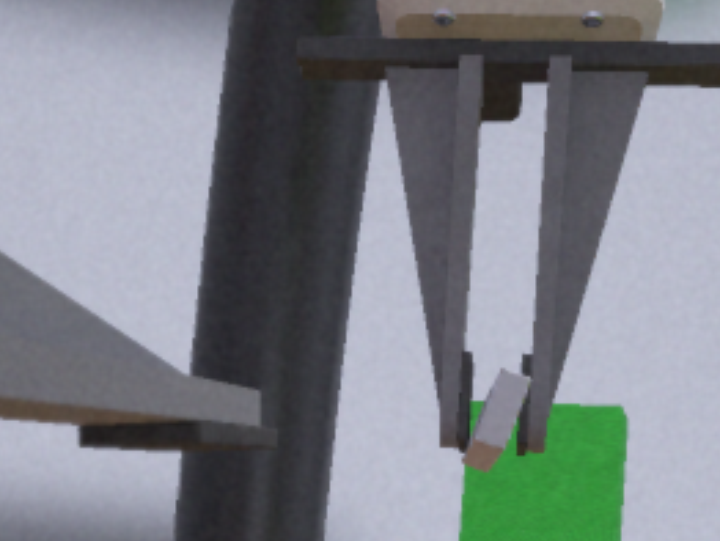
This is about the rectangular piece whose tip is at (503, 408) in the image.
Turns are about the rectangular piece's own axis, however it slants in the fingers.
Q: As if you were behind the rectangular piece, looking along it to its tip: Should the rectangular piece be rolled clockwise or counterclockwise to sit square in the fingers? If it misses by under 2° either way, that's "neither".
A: clockwise
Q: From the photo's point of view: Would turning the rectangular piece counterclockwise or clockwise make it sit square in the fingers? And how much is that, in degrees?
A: 17° counterclockwise
